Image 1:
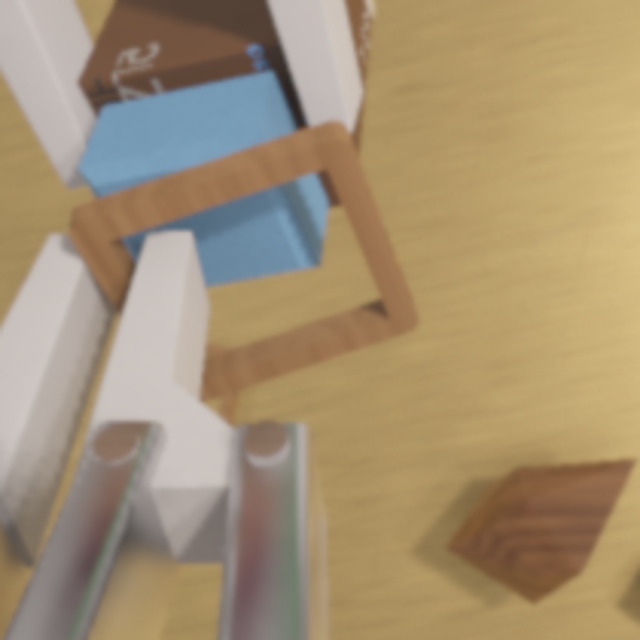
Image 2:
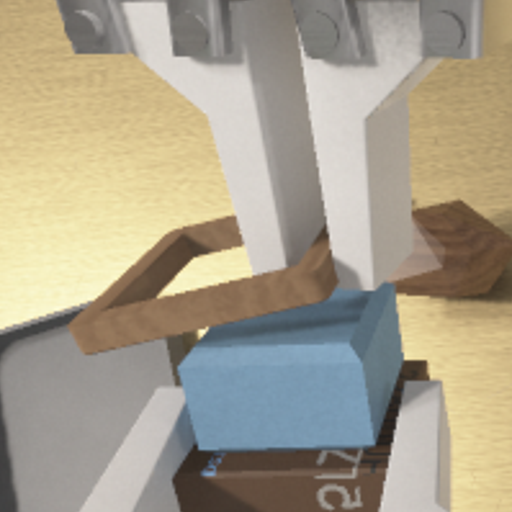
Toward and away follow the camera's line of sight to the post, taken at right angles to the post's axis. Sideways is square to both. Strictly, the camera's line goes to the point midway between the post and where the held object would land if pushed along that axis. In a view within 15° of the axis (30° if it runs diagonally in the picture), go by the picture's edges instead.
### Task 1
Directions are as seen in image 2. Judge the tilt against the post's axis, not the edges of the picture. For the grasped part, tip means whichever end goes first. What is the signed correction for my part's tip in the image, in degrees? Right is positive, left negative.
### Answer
-11.2°

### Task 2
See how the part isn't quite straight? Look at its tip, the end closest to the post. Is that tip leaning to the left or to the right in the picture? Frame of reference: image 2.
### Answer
Right

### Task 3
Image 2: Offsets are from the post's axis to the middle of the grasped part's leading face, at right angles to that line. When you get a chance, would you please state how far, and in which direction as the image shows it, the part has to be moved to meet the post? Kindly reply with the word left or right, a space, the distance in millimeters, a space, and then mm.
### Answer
right 6 mm

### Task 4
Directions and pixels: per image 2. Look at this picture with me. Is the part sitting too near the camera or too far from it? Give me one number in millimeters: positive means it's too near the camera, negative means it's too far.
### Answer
-6 mm
